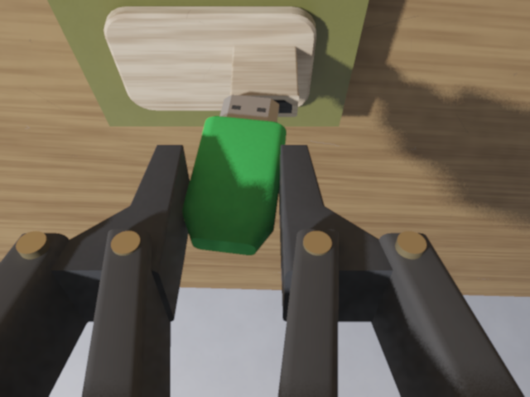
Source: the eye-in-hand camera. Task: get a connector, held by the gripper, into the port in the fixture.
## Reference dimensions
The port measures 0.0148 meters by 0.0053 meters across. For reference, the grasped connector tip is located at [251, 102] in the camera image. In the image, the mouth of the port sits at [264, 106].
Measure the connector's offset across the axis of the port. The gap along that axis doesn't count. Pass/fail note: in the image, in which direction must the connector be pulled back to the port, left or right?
Right

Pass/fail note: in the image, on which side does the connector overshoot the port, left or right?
Left

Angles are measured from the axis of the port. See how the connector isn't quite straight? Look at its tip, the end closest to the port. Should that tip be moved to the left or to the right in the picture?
Left

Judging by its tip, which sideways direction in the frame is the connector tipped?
Right

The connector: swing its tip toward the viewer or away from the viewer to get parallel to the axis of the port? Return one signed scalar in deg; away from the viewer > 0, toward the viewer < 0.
0

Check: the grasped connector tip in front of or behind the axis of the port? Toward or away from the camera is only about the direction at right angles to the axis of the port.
In front

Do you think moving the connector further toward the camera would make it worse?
Yes

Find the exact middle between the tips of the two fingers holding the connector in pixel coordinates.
[234, 175]

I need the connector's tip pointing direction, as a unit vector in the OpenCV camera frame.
[0.13, -0.86, 0.50]

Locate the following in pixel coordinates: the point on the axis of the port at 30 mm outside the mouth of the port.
[264, 205]

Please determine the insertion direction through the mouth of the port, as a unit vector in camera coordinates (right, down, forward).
[0.00, -0.87, 0.50]

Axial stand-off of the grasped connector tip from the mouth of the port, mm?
2.9 mm

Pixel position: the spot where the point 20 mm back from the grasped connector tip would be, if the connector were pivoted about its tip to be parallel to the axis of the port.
[250, 168]

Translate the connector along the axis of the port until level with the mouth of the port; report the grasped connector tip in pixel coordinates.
[251, 93]
